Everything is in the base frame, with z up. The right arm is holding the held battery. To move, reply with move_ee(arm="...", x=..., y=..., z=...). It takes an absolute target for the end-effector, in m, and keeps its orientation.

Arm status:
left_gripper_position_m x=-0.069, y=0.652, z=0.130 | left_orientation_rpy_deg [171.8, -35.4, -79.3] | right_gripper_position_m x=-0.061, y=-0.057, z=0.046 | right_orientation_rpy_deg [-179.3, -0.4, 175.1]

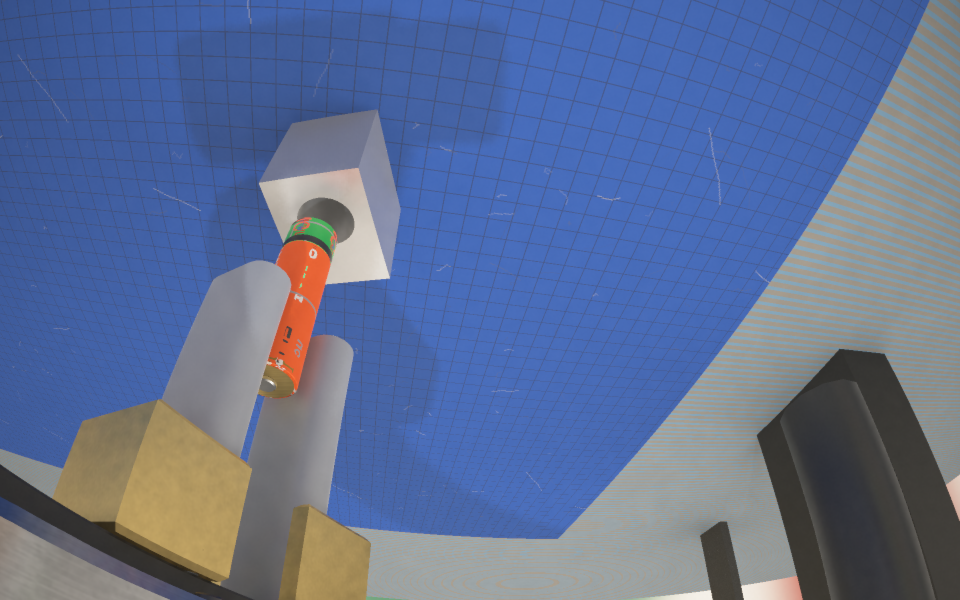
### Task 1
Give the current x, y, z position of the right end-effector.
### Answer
x=-0.061, y=-0.057, z=0.046
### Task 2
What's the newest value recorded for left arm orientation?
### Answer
[171.8, -35.4, -79.3]
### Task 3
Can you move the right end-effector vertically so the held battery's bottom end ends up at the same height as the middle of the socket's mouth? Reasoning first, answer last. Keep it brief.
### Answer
Now at x=-0.061, y=-0.057, z=0.046
Move by x=0.000, y=0.000, z=-0.006
x: -0.061 + 0.000 = -0.061
y: -0.057 + 0.000 = -0.057
z: 0.046 - 0.006 = 0.040
Answer: move_ee(arm="right", x=-0.061, y=-0.057, z=0.040)
